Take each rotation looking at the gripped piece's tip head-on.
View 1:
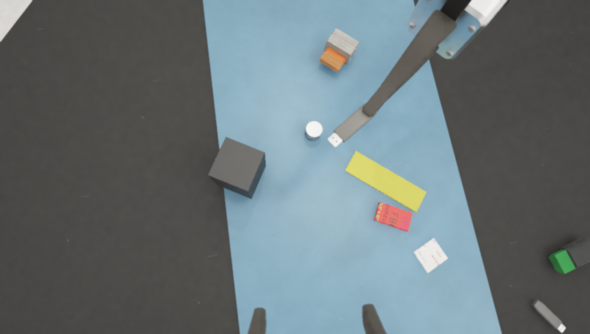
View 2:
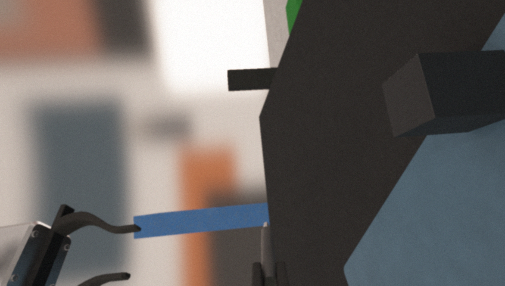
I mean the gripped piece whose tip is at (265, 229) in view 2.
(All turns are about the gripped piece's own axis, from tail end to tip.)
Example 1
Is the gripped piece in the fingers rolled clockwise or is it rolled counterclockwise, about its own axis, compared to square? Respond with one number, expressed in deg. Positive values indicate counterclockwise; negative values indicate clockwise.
4
